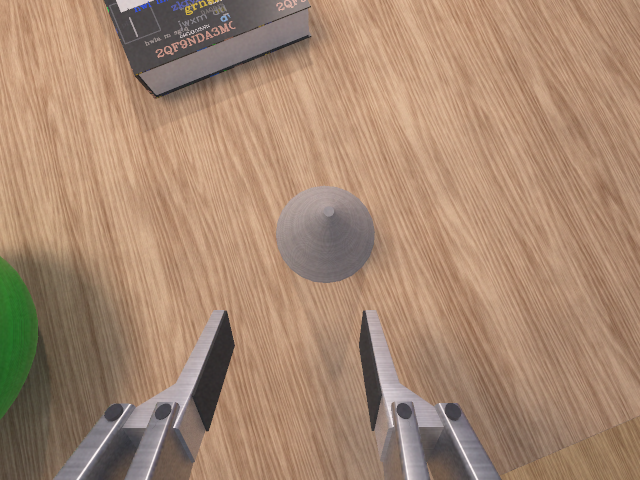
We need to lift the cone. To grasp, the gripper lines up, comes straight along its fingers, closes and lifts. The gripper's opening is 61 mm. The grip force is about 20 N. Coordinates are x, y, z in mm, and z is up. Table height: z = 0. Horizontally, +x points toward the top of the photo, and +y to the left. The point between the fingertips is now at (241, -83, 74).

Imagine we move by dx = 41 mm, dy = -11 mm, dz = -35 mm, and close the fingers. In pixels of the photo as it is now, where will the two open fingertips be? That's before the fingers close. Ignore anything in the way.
(270, 250) and (368, 250)

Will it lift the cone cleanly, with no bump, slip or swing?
No

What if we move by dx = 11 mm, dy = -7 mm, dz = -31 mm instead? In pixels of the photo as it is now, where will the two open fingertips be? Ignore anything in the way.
(261, 300) and (364, 300)

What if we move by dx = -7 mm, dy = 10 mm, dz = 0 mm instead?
(208, 344) and (338, 344)

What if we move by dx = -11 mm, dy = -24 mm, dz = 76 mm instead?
(231, 452) and (545, 451)

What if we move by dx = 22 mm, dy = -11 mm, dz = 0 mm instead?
(255, 280) and (381, 280)

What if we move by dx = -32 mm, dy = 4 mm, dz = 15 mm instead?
(204, 417) and (357, 417)

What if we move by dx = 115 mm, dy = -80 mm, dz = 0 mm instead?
(391, 106) and (503, 106)

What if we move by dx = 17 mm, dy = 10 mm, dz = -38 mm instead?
(235, 289) and (334, 289)

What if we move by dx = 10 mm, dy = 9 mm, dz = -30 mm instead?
(231, 303) and (336, 303)
